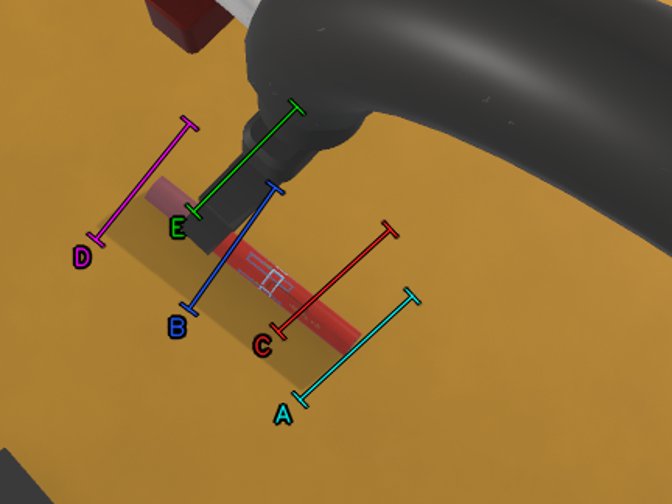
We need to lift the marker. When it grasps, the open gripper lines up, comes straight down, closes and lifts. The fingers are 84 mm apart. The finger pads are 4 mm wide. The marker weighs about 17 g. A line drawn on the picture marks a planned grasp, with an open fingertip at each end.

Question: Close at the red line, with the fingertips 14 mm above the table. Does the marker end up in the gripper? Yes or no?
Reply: No
